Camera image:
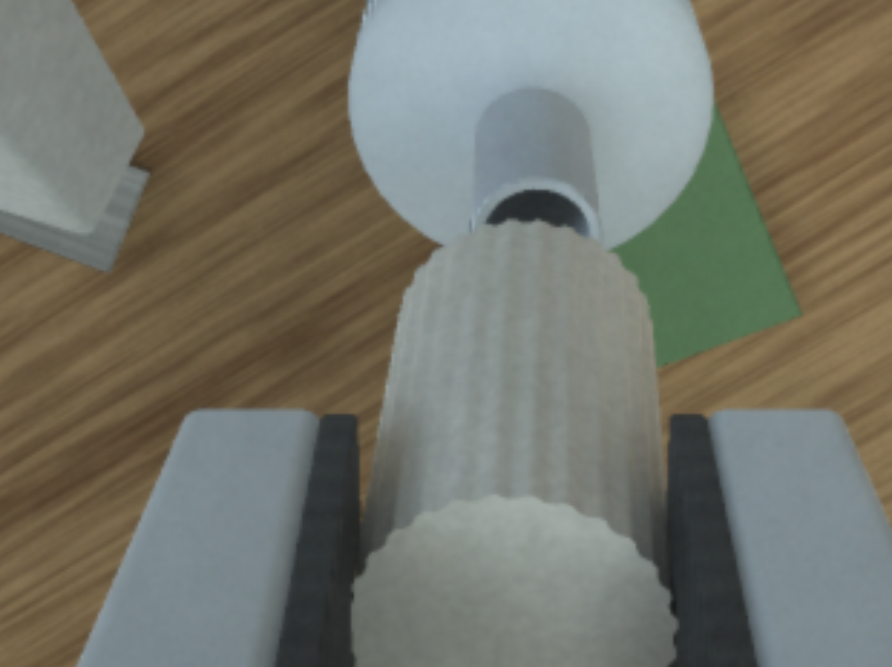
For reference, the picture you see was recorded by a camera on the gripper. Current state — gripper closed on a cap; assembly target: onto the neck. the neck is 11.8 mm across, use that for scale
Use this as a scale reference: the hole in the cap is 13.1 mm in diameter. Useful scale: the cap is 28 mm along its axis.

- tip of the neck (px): (536, 238)
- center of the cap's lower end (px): (525, 331)
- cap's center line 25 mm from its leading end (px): (512, 591)
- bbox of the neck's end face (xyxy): [470, 178, 602, 298]
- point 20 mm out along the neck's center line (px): (542, 367)
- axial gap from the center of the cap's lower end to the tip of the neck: 24.7 mm
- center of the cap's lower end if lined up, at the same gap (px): (543, 404)
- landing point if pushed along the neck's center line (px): (521, 176)

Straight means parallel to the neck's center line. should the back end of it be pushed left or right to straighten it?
right

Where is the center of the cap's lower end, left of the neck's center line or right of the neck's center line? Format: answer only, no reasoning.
left

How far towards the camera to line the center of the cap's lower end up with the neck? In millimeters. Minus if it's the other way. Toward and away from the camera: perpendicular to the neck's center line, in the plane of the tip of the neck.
-6.0

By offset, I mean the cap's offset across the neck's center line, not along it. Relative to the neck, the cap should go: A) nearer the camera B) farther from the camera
B
